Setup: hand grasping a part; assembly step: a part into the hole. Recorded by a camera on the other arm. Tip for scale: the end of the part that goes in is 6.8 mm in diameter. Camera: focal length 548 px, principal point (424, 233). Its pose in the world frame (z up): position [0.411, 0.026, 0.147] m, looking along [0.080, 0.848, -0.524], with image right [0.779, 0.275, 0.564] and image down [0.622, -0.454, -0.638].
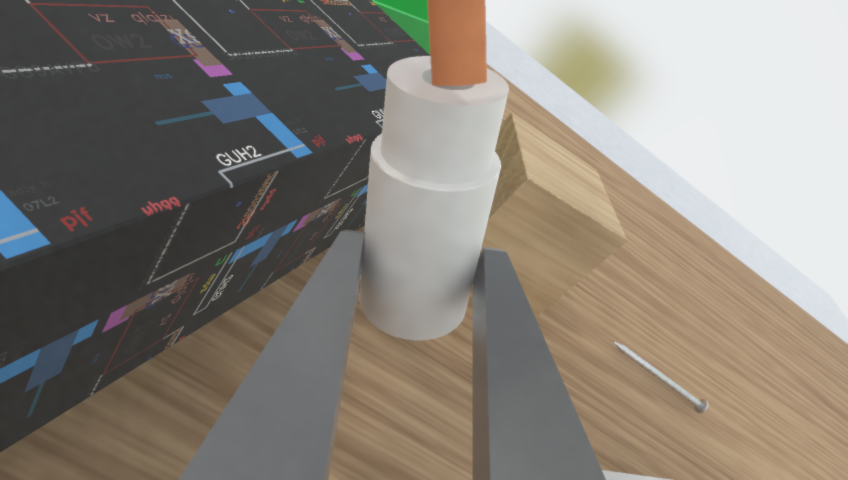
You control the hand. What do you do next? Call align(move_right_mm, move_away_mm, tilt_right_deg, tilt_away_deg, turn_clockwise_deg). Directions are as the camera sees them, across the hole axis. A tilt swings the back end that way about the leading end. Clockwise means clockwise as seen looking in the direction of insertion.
align(-1.5, 10.8, 12, -16, 0)
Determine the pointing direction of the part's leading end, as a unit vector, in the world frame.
[0.66, -0.11, -0.75]
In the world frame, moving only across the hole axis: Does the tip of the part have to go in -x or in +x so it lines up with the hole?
-x
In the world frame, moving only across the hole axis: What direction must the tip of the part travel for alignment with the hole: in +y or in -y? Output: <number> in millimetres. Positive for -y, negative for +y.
-10.2
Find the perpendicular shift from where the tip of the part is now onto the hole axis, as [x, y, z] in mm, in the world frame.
[-3.7, 10.2, -0.5]
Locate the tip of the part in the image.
(459, 82)
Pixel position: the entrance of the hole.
(448, 78)
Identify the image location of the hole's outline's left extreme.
(421, 74)
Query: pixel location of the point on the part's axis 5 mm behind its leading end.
(457, 39)
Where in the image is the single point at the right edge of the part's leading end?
(486, 81)
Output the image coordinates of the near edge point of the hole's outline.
(446, 89)
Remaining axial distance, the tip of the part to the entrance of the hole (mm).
3.9 mm
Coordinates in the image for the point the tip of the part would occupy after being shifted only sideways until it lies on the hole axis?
(452, 51)
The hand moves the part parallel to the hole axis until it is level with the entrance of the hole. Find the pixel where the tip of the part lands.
(454, 112)
